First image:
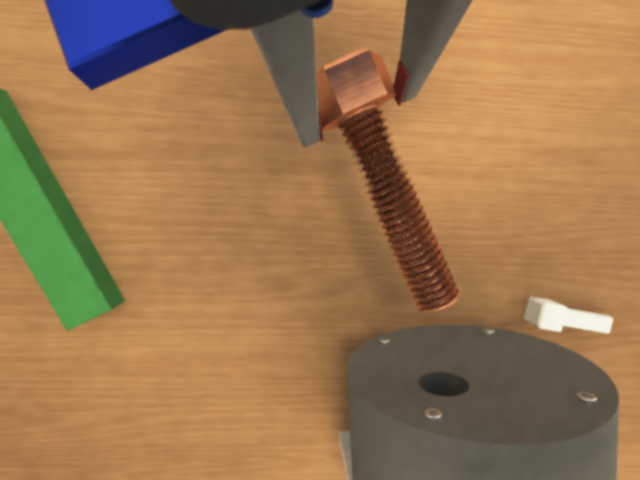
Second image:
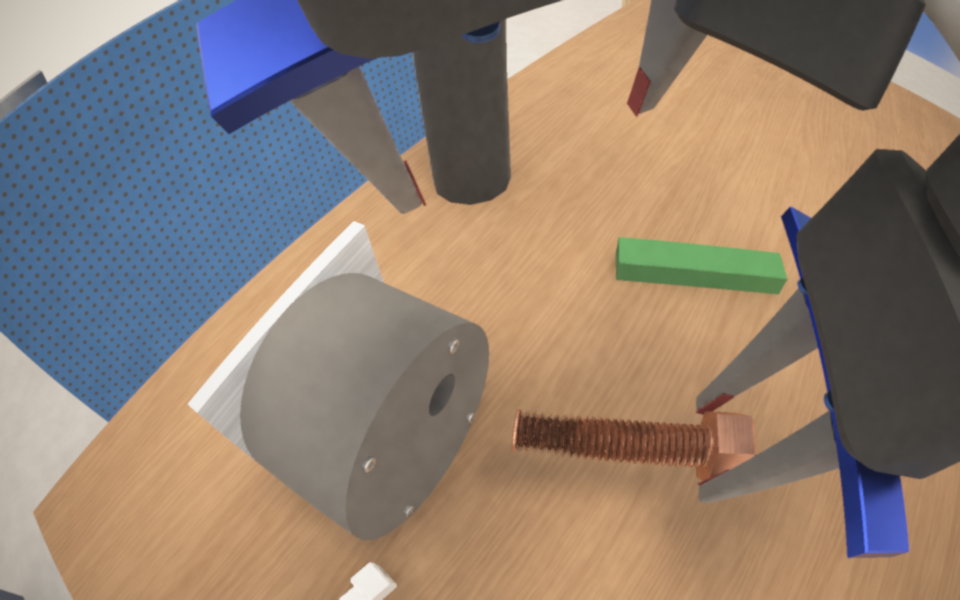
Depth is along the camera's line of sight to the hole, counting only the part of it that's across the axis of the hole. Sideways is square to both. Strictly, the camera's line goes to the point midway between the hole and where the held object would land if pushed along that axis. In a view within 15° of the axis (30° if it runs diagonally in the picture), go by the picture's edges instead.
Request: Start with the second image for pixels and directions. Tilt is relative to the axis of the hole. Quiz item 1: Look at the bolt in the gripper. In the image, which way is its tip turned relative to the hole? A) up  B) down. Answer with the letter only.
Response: B
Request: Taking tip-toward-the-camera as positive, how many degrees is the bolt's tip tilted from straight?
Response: 8 degrees
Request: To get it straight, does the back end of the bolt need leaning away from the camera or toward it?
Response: Toward the camera
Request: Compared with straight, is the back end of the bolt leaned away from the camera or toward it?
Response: Away from the camera
